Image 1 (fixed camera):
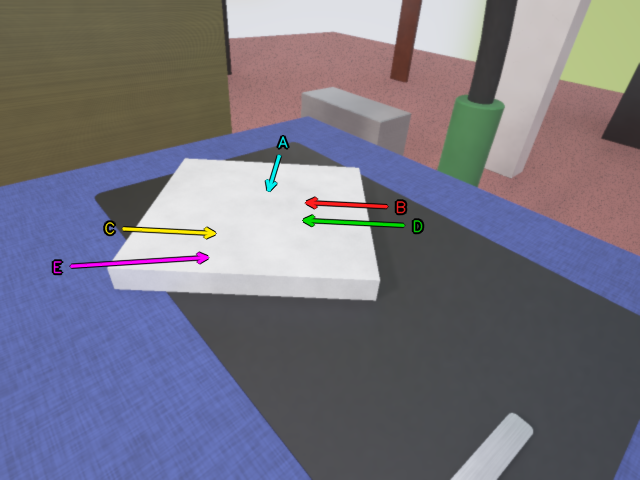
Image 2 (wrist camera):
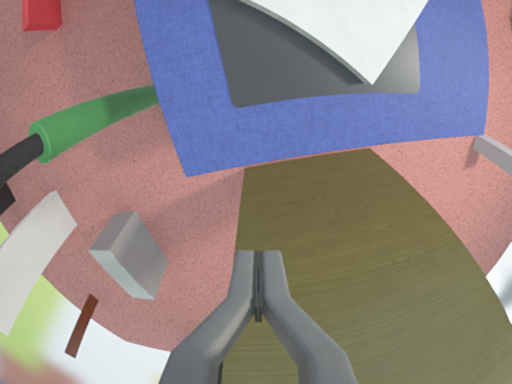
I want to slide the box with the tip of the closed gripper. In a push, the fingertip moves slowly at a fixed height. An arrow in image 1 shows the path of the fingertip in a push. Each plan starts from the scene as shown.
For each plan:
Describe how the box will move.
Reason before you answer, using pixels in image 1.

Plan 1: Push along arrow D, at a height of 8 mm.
Center of mass: [262, 215]
Path: [403, 225] to [304, 220]
Looking along the push, its line passes 1 mm left of the center of mass.
That leaves almost no lever to turn it.
Answer: It slides along with almost no turn.

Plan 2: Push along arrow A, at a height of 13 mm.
Center of mass: [262, 215]
Path: [279, 156] to [268, 189]
The line of the push goes through the center of mass.
That leaves almost no lever to turn it.
Answer: It slides along with almost no turn.
